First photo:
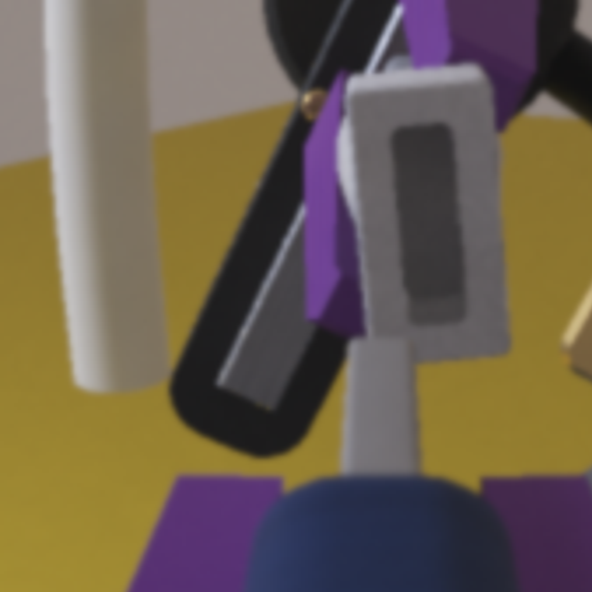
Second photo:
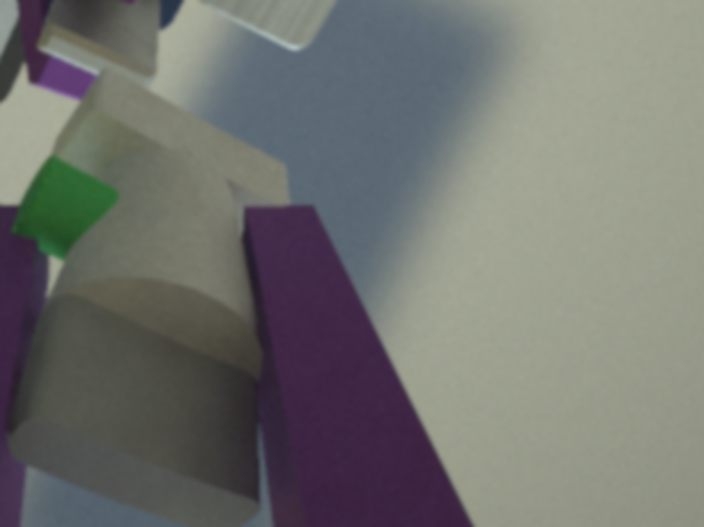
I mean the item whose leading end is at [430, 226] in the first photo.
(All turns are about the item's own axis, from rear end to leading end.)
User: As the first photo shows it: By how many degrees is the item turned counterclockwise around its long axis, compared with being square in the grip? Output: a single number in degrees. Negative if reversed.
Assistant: 30

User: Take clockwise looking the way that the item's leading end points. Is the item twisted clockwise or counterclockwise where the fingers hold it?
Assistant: Clockwise

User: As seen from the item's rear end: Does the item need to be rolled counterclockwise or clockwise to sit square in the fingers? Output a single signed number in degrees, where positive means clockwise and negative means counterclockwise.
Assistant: -30

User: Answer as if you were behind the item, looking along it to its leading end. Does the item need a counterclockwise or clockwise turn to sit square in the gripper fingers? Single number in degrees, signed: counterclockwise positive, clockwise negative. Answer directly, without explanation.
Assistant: 30
